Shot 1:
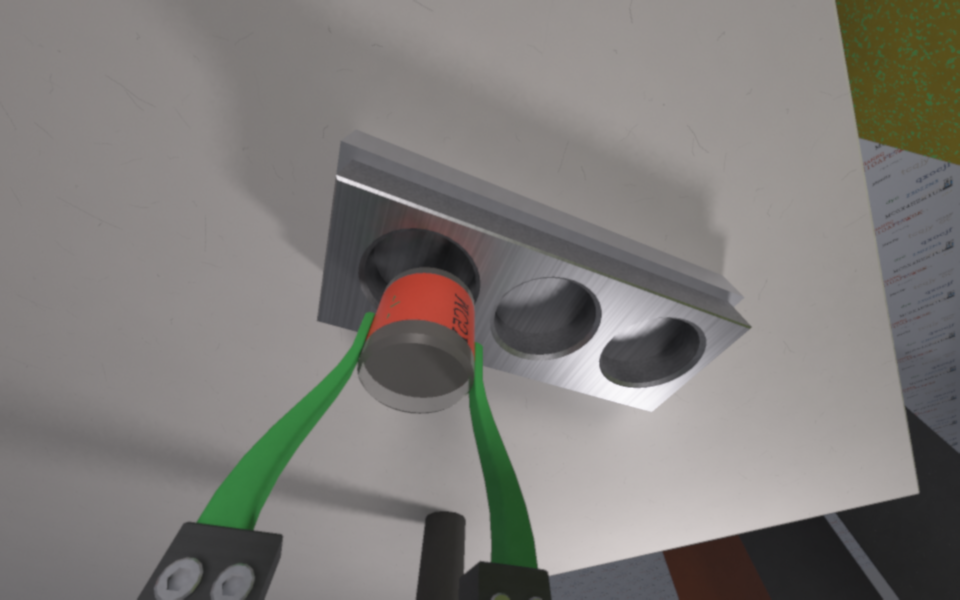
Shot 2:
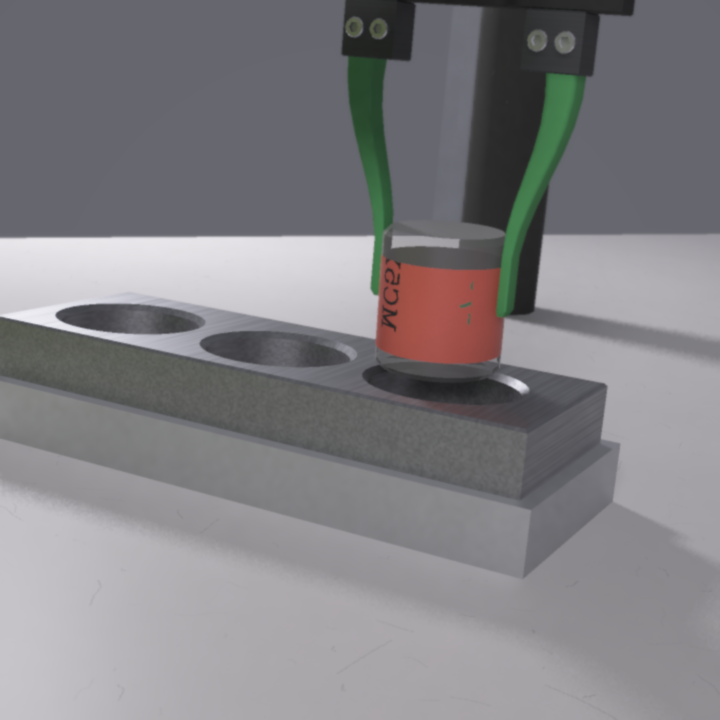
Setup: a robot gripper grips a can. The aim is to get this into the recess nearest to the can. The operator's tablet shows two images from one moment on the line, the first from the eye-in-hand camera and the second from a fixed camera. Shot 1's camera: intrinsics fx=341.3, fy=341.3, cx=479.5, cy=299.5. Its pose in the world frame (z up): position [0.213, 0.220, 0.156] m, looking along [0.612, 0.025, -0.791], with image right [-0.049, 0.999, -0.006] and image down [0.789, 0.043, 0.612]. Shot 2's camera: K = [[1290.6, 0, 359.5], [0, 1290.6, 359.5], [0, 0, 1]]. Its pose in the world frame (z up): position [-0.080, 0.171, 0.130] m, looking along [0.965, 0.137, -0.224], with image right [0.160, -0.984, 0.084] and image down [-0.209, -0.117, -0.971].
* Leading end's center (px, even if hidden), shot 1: (429, 303)
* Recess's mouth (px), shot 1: (420, 283)
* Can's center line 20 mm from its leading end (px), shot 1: (423, 335)
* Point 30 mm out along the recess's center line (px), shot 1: (407, 333)
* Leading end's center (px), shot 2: (436, 367)
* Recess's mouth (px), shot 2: (445, 382)
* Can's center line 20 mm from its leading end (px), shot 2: (441, 303)
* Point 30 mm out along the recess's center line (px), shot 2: (455, 283)
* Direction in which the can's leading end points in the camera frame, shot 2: [-0.06, 0.97, 0.25]
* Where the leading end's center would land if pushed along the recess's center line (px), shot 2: (435, 374)
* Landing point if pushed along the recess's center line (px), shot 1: (430, 300)

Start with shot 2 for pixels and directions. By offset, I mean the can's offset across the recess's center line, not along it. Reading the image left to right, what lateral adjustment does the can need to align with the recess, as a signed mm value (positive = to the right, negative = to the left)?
+3.2 mm

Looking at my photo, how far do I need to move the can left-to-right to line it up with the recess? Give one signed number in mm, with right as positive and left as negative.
+3.2 mm

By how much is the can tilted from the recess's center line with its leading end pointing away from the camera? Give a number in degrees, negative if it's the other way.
+2

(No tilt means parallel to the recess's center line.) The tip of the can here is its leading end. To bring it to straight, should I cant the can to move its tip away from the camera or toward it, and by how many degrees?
Tip toward the camera, 2°

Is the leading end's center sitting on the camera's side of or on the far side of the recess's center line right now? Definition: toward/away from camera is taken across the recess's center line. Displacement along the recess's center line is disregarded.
Far side

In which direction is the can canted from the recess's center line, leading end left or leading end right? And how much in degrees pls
1 degree right

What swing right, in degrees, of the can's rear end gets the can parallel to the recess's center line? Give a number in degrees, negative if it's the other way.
+1
